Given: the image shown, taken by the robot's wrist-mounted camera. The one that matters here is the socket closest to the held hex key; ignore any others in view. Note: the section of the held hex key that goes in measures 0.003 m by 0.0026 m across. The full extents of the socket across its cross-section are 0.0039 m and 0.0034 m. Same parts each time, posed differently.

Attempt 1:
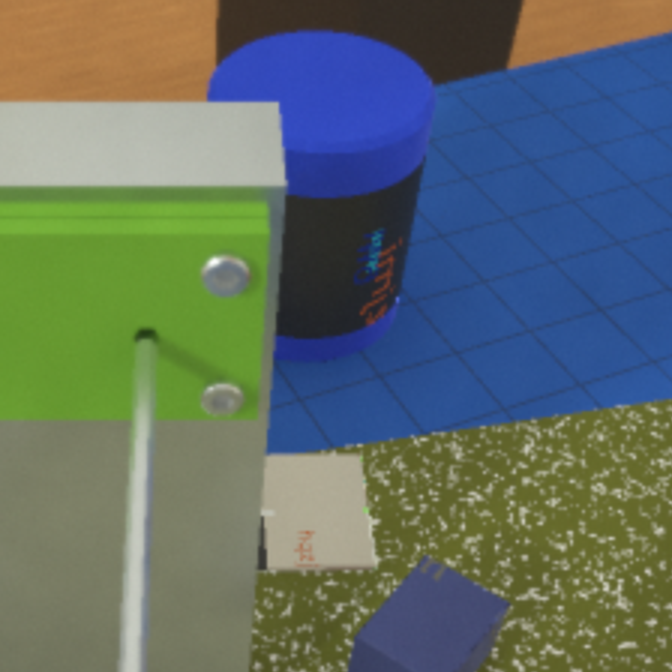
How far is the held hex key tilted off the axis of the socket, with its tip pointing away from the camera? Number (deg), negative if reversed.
0

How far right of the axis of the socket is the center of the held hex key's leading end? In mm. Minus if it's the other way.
0.0

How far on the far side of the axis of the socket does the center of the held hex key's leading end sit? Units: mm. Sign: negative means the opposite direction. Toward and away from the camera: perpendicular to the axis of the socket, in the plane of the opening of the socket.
0.0
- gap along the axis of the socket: 1.5 mm

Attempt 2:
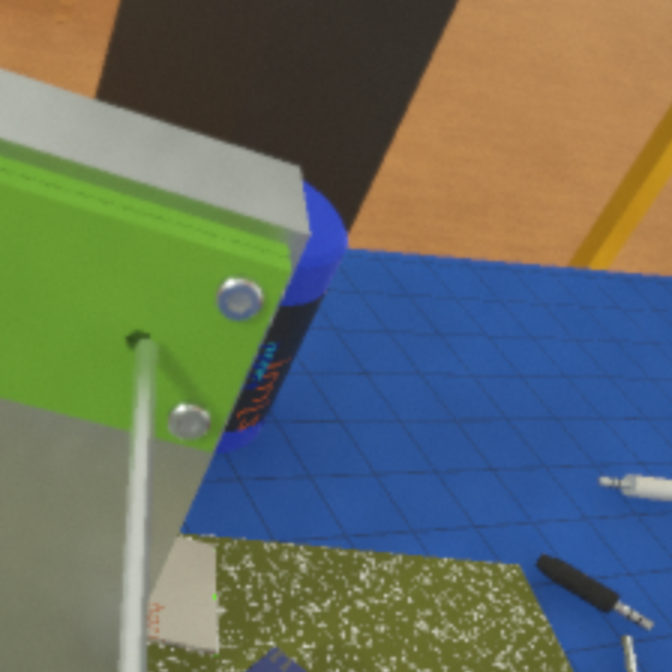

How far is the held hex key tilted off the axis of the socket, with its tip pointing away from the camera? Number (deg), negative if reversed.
-7

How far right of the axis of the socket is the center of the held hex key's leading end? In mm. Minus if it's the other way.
1.1

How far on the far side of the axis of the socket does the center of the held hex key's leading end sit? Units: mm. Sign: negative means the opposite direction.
-0.8
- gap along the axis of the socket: 2.0 mm

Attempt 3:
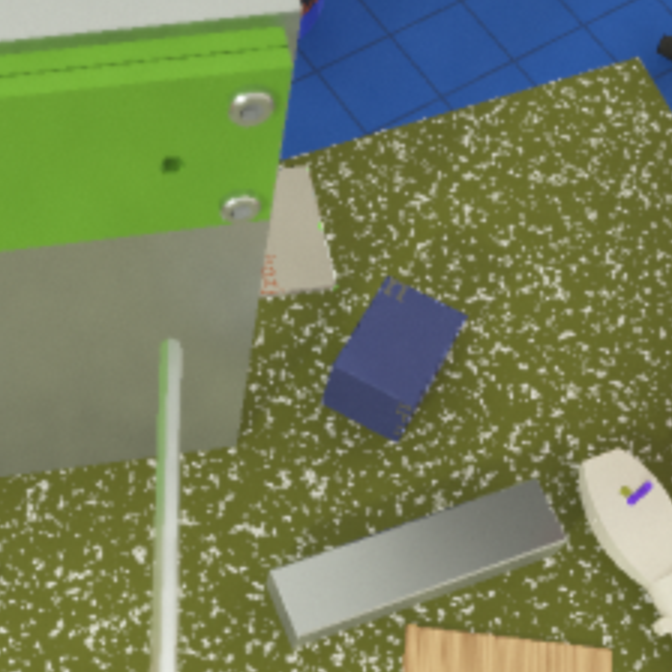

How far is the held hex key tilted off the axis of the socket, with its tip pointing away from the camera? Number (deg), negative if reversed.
20

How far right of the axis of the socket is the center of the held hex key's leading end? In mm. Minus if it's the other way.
-4.6

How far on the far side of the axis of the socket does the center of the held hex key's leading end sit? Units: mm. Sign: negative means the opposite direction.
-0.7
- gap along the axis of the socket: 30.1 mm

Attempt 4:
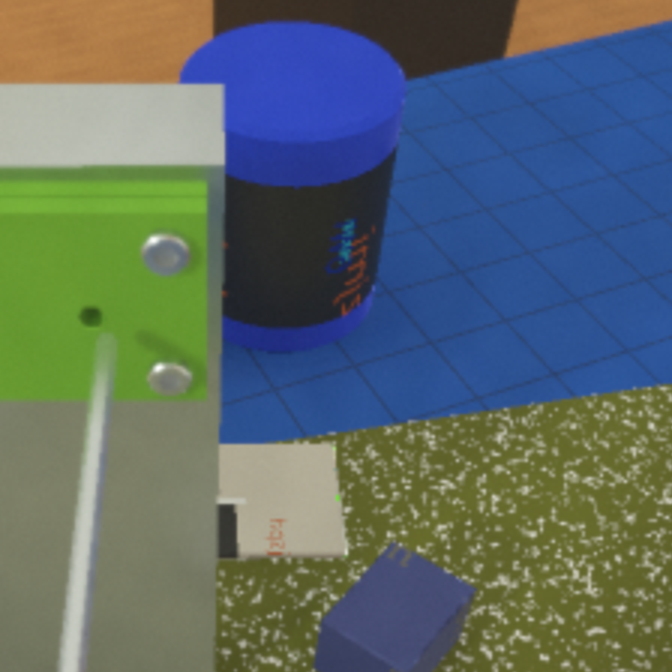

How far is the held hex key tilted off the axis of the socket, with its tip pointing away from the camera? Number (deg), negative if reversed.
-1

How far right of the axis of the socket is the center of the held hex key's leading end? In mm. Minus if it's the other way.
2.4

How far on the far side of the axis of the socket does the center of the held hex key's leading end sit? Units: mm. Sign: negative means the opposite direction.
-0.4
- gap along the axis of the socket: 4.7 mm

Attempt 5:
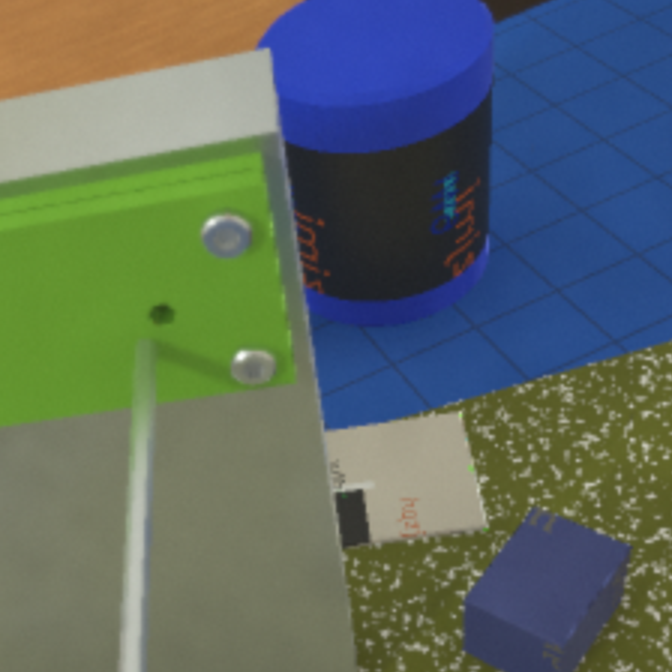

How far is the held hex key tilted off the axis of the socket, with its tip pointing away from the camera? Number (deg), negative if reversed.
0

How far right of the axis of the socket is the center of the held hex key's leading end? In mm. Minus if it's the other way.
-2.1

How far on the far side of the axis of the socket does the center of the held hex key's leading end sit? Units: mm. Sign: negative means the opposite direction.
5.3
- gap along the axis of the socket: 0.1 mm

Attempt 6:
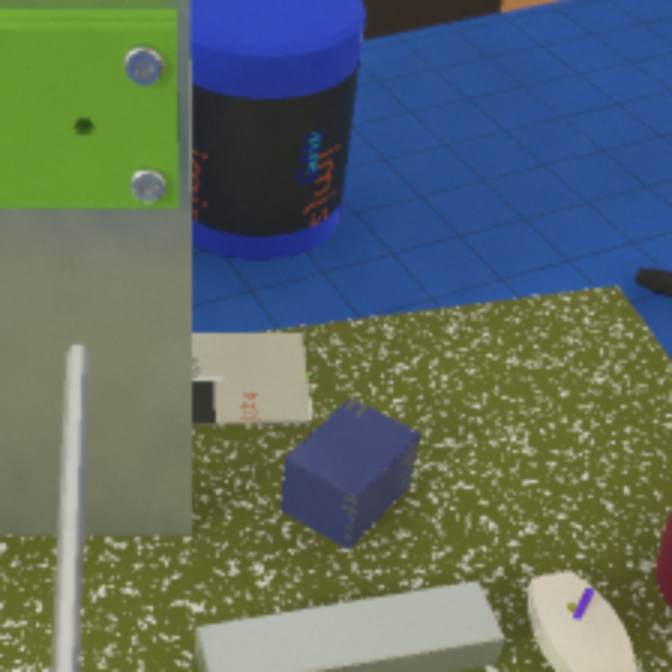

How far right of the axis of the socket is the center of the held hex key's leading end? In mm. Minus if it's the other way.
2.9
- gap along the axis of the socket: 59.9 mm

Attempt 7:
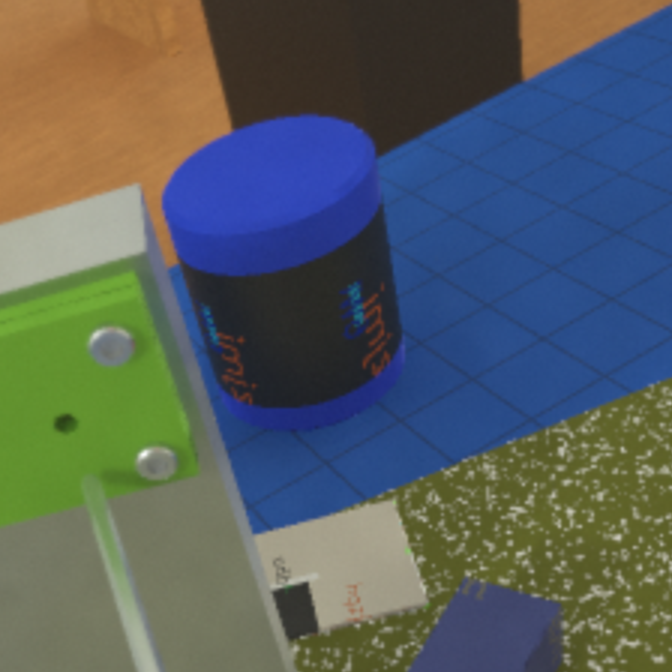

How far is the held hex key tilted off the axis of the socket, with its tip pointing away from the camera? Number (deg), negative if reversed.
14

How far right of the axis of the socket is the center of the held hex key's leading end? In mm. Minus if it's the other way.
3.5

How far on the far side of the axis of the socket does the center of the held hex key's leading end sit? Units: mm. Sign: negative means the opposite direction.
9.1
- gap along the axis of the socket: 2.3 mm

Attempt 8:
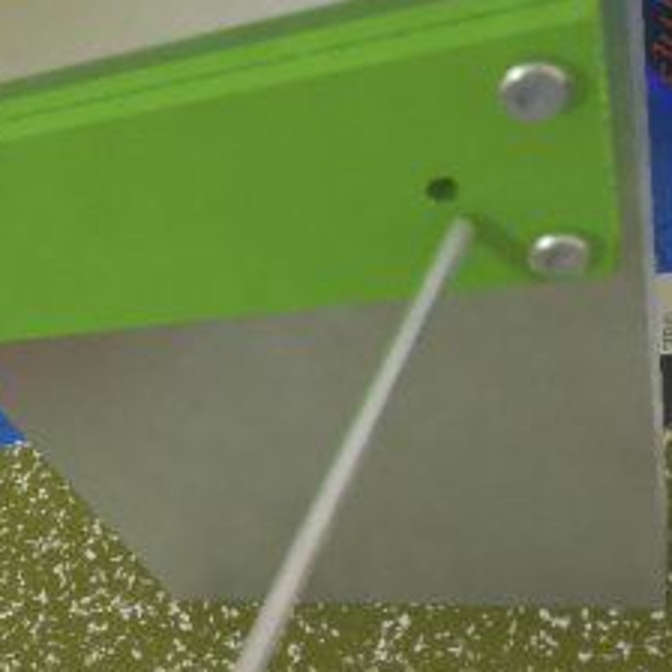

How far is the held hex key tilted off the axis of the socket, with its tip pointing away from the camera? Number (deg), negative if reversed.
-16

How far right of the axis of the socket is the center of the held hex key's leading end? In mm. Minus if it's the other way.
2.5

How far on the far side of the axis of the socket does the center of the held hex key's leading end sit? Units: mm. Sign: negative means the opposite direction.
3.7
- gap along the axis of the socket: 0.6 mm
